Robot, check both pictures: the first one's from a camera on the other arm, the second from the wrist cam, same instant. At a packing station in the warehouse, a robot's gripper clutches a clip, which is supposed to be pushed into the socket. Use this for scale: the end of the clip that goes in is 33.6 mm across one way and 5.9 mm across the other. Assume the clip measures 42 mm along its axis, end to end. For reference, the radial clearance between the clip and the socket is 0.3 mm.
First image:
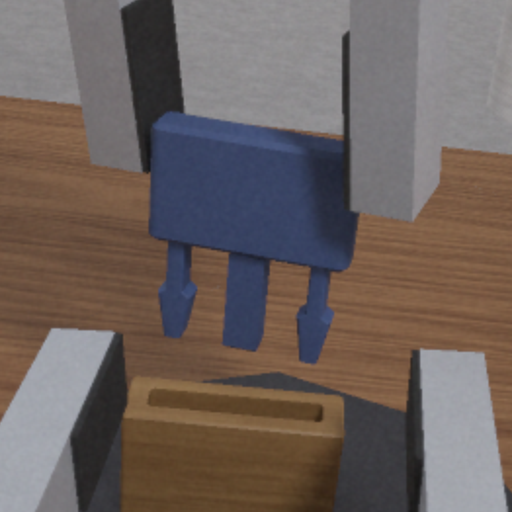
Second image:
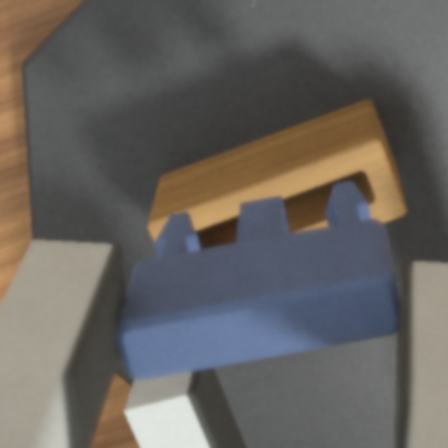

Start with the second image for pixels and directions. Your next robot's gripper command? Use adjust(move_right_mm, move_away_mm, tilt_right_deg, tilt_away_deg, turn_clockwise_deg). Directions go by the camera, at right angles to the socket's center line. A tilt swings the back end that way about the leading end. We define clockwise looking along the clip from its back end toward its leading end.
adjust(2.1, 5.0, 0, 0, -10)
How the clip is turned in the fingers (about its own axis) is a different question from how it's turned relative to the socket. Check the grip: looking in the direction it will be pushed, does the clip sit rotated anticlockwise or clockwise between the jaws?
It sits rotated anticlockwise between the jaws.
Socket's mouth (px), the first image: (236,404)
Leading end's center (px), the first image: (242,343)
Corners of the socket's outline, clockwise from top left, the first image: (150,387), (323,404), (323,422), (146,405)
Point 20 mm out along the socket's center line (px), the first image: (244,315)
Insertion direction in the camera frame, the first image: [-0.11, 0.86, 0.49]
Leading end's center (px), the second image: (264,214)
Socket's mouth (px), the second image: (277,219)
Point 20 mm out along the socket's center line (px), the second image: (276,266)
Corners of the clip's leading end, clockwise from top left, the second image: (168,214), (353,180), (360,214), (176,248)
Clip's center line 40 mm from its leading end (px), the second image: (260,323)
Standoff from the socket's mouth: 10.9 mm
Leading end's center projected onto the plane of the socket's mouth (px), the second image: (265,191)
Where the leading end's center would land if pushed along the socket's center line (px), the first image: (238,389)
